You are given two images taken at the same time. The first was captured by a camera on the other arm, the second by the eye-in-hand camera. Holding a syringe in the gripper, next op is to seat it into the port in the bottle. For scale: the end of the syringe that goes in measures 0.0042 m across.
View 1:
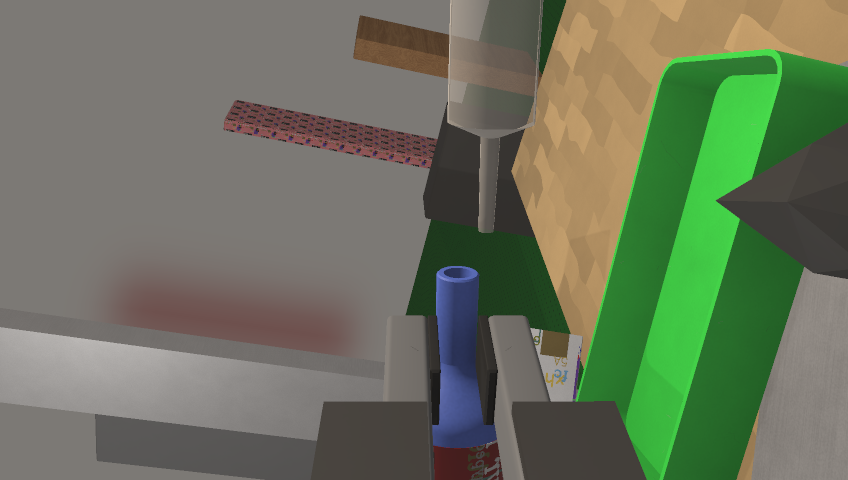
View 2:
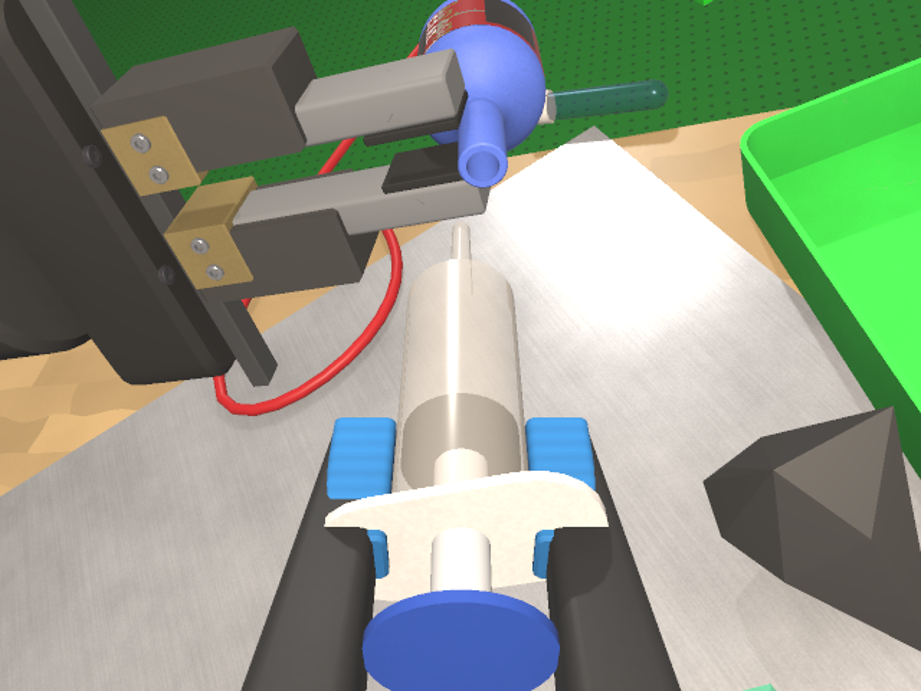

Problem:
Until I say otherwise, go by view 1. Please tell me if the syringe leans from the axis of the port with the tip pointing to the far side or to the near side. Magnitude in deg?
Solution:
0°
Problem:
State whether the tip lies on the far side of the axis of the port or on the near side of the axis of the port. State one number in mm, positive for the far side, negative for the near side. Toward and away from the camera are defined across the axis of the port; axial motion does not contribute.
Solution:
-5.6
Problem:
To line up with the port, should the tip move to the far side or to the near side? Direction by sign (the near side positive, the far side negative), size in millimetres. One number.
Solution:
-5.6
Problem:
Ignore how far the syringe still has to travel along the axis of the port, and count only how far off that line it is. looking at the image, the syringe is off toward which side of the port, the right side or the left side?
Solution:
the right side
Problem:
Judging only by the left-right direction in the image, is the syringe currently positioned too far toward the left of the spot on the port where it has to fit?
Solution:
No
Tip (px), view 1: x=486, y=230
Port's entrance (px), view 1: x=458, y=272
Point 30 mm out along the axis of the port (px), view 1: x=462, y=148
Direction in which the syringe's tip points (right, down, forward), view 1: [-0.01, 0.95, 0.33]
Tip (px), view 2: x=461, y=228
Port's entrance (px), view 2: x=482, y=166
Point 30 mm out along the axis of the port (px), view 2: x=486, y=248
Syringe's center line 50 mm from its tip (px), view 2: x=461, y=408
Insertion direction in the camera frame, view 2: [0.00, -0.64, 0.77]
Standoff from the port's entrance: 12.6 mm
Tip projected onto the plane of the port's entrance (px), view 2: x=461, y=196
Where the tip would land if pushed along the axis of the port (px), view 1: x=483, y=282
